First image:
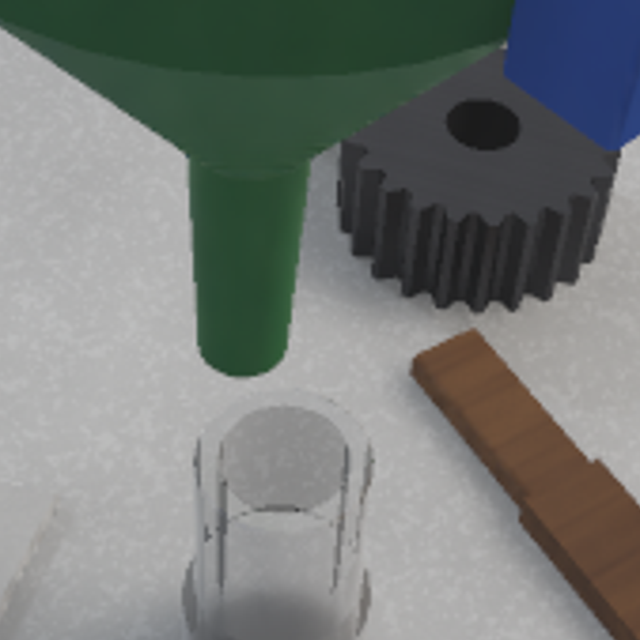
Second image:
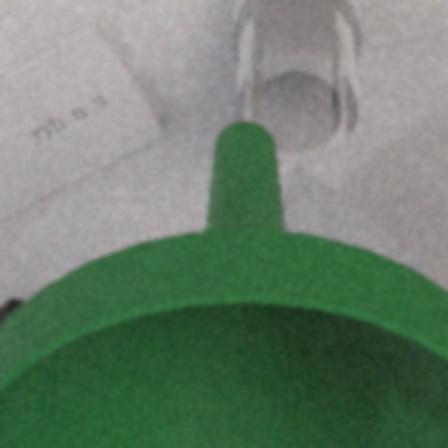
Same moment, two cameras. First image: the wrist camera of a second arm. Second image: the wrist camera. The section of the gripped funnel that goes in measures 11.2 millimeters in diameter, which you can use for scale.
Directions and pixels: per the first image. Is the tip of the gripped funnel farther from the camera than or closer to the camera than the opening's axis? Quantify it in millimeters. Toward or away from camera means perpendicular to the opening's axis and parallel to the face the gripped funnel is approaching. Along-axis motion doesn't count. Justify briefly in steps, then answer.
The first image: leading end at (243, 341), opening at (284, 458)
The second image: leading end at (245, 149), opening at (296, 112)
Let g be the gap along the axis, d the offset away from the first image's camera, and s the offset to the right in the first image
s ≈ -4.7 mm
In the first image it looks 11.3 mm out along the axis: 0.58 g + 0.82 d + 0.02 s = 11.3
In the second image it looks 5.1 mm out along the axis: 0.45 g - 0.61 d - 0.65 s = 5.1
Solving: g = 11.9 mm, d = 5.5 mm
Answer: 5.5 mm farther

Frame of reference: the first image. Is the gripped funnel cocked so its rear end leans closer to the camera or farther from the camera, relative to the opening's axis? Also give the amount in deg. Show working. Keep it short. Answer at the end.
Leading end at (243, 341)
30 mm back along its center line: (250, 134)
If it were straight, that would be at (248, 124)
The difference has a component of 9.4 px closer to the camera
At about 7.87 px/mm, that's 9.4 / 7.87 = 1.2 mm
Its rear end leans asin(1.2 / 30) = 2° that way, so its leading end points farther from the camera
Answer: 2° closer

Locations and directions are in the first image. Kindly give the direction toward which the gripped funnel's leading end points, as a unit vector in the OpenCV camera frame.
[-0.11, 0.69, 0.72]

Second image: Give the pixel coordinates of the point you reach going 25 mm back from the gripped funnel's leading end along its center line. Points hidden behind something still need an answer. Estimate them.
(245, 248)

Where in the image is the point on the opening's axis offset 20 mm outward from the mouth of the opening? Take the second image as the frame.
(295, 180)

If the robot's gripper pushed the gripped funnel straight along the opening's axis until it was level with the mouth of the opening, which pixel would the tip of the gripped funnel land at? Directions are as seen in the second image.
(248, 110)

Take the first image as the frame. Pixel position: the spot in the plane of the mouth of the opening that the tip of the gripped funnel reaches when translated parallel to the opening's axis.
(241, 414)
